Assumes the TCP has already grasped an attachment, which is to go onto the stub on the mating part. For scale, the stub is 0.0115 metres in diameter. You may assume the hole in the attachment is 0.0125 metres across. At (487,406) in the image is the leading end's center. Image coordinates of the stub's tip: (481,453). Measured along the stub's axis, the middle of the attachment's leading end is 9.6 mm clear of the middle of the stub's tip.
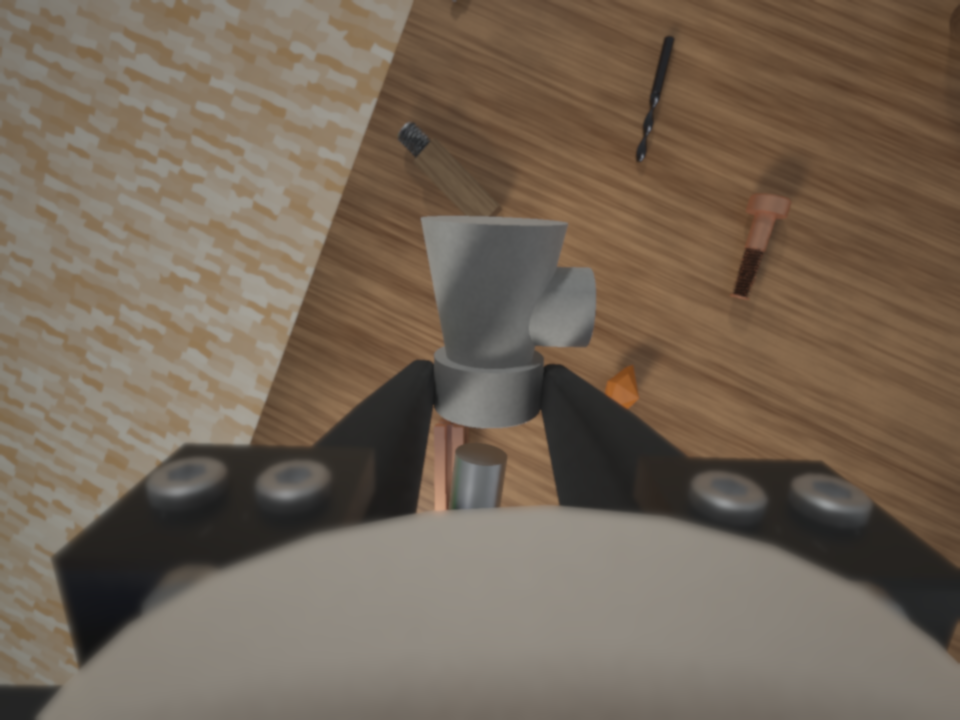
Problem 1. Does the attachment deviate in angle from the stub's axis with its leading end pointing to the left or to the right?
right
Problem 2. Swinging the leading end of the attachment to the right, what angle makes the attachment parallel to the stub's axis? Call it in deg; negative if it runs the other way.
-5
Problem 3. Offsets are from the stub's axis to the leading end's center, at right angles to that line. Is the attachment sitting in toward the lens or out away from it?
out
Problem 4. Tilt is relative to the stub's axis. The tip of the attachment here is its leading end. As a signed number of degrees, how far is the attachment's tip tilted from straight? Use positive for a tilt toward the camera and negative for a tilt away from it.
-3°
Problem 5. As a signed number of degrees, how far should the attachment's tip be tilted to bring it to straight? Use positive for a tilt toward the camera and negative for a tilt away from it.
+3°
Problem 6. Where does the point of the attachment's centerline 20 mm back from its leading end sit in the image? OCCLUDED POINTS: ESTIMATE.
(490,317)
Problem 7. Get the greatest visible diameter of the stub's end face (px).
53
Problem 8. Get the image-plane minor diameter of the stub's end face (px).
22
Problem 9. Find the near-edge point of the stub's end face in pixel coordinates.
(479,465)
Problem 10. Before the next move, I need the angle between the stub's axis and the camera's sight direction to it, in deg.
65
